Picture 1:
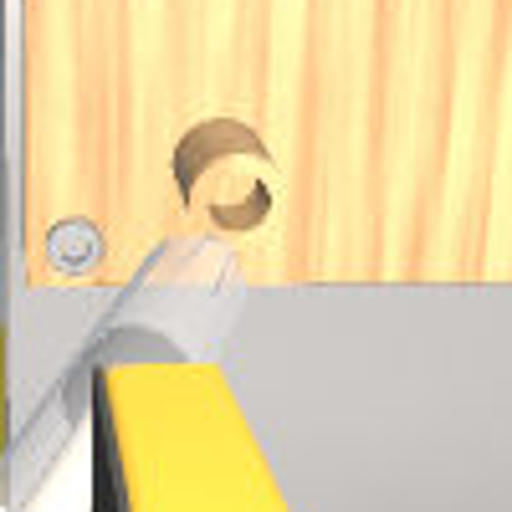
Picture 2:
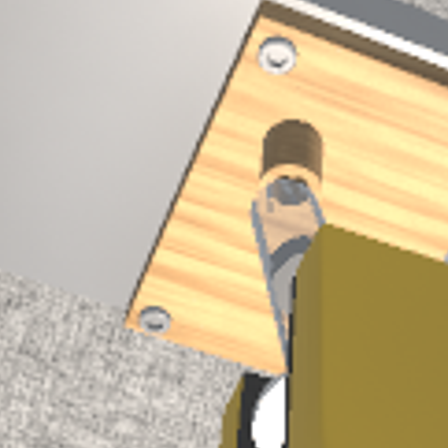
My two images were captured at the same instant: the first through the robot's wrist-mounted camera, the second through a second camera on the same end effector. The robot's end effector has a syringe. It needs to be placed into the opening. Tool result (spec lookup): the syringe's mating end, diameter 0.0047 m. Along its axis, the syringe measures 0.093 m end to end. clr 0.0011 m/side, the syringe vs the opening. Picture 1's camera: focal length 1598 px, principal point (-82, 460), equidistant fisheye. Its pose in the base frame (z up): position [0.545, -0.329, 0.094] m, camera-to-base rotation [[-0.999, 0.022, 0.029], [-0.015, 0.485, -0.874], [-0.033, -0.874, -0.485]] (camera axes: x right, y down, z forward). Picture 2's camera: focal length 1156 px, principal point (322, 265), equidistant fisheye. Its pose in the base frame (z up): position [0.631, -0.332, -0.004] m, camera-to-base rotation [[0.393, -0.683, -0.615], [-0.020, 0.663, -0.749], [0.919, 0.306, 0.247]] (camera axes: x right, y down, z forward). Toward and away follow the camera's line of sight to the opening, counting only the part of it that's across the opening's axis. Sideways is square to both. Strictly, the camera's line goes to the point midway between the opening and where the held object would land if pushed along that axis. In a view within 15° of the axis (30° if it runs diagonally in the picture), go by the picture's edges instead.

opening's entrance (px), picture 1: (239, 202)
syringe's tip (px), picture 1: (215, 250)
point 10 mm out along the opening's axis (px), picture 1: (255, 236)
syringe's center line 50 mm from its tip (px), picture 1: (85, 461)
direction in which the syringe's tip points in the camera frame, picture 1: [0.36, -0.44, 0.82]
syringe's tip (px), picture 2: (277, 188)
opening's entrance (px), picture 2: (290, 190)
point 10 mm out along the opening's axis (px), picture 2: (287, 227)
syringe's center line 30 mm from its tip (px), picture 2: (299, 258)
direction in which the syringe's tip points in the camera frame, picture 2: [-0.14, -0.39, 0.91]
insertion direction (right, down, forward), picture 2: [0.02, -0.66, 0.75]
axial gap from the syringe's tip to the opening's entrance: 5 mm
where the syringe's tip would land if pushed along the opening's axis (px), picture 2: (279, 170)
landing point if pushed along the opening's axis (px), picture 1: (208, 232)

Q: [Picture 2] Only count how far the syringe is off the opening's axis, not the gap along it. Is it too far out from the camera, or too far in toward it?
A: Too far in toward the camera, 4 mm.

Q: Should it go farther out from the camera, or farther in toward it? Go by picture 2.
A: Farther out from the camera, 4 mm.

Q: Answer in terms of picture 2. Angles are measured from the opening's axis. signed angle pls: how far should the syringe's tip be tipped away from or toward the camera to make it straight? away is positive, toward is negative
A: -19°

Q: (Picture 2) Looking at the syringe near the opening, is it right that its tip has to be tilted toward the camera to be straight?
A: Yes

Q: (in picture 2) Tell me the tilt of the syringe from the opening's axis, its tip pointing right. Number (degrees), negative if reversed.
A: -8
